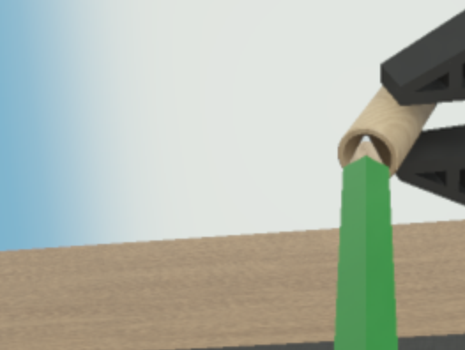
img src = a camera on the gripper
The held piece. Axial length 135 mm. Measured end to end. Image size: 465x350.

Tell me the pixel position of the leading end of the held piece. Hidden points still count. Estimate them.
(365, 138)
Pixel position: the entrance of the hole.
(367, 156)
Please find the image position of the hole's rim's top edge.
(367, 133)
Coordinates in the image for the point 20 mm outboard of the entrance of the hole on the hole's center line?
(341, 193)
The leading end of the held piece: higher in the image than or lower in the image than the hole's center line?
higher
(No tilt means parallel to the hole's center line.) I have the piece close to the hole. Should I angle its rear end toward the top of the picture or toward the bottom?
Bottom
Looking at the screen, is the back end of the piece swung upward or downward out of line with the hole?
upward
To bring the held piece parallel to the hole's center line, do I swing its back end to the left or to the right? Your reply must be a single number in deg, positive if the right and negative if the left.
-15.9
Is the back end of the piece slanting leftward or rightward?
It slants rightward.
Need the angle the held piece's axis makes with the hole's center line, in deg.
16.0°
